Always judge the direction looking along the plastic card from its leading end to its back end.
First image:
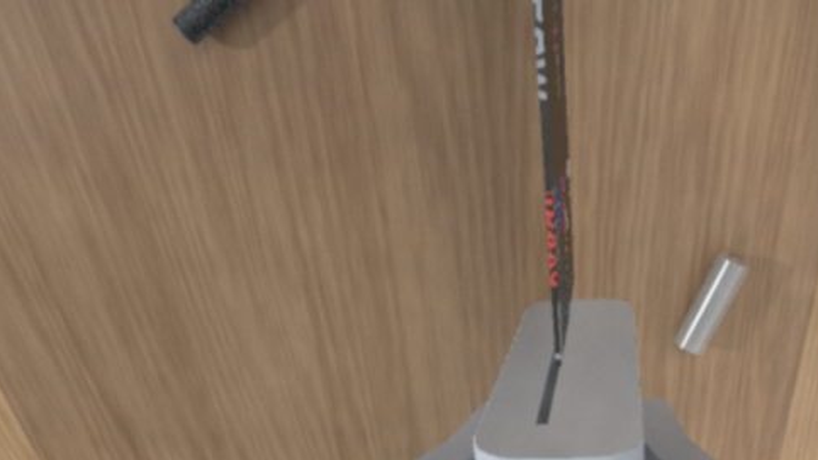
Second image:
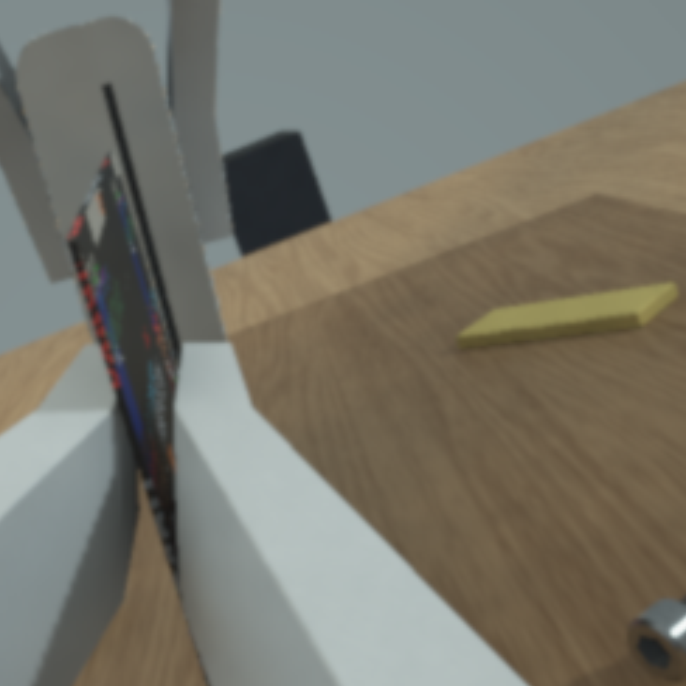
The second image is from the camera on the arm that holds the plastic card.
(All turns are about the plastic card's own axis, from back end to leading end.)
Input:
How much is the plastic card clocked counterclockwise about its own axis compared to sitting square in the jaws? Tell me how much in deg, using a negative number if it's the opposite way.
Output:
-14
